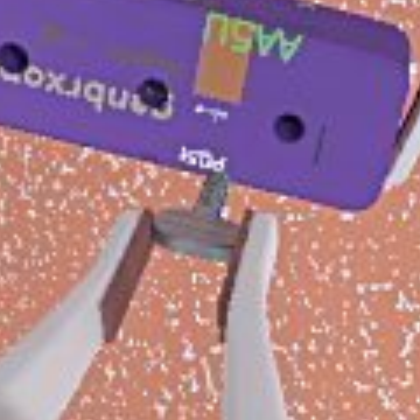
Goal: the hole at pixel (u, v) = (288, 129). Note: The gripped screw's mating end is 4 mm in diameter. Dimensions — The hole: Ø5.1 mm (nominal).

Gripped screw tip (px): [218, 181]
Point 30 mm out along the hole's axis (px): [269, 201]
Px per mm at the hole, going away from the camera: 5.6
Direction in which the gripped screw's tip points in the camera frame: [0.00, -0.47, 0.88]
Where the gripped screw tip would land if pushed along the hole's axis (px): [239, 122]
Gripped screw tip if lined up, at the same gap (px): [273, 188]
